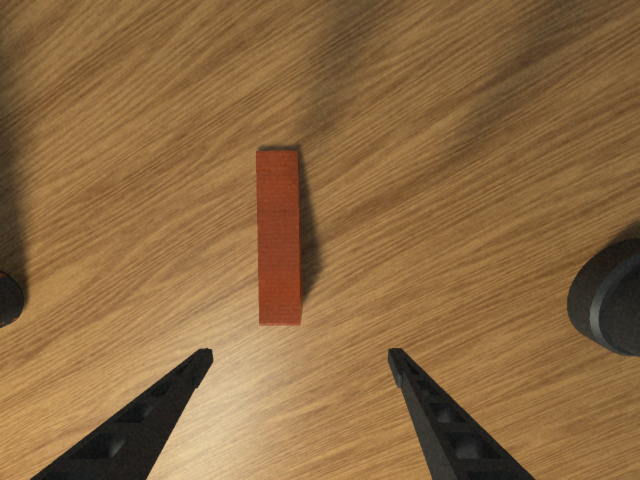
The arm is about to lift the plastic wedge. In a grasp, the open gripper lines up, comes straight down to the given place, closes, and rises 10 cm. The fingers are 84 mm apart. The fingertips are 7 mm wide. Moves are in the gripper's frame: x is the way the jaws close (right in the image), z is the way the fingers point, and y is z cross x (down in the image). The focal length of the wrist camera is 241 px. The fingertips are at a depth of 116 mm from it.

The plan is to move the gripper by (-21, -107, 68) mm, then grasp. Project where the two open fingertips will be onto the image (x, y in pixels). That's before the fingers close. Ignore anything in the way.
(209, 141) and (337, 140)

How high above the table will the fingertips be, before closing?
8 mm

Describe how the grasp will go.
The fingers miss it, and close on air.
